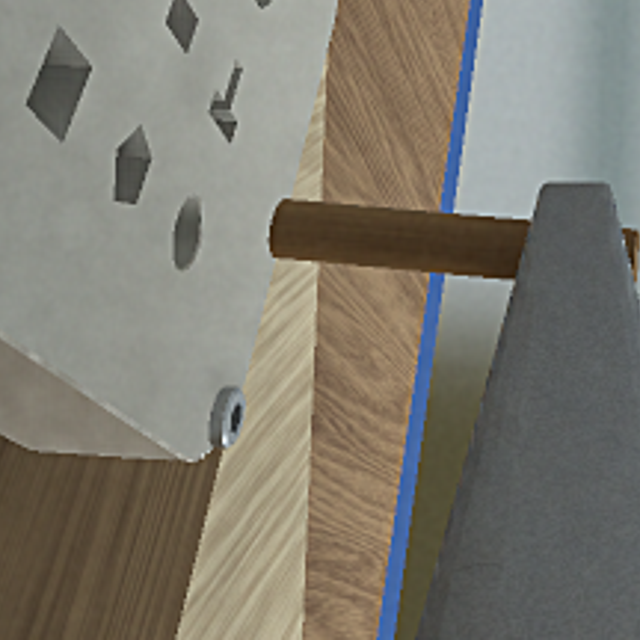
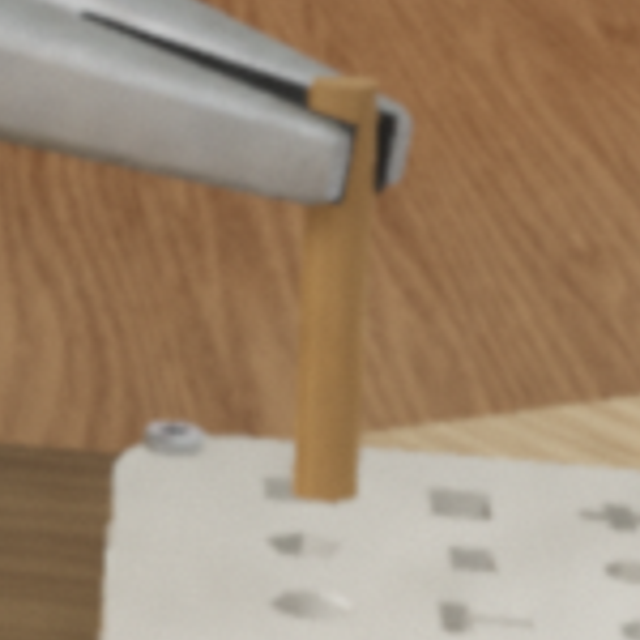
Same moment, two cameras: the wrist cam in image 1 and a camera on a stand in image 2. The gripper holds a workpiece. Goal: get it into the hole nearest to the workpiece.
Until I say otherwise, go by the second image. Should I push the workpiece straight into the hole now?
No. Swing the workpiece's rear end 3° to the right, pivoting on its tip. Move the workpiece 1.4 mm toward the viewer. Then push it straight in.
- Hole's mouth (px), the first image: (188,232)
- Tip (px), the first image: (280,228)
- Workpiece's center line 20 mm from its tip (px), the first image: (477,246)
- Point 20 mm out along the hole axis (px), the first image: (384,242)
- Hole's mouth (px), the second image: (309,605)
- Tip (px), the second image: (324,493)
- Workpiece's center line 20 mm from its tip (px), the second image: (335,263)
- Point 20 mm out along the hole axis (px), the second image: (332,381)
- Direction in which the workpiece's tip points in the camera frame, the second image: [-0.03, 0.97, 0.25]
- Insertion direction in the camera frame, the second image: [-0.07, 0.95, 0.29]
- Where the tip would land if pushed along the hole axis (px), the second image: (314,600)
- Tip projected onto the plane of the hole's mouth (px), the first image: (185,223)
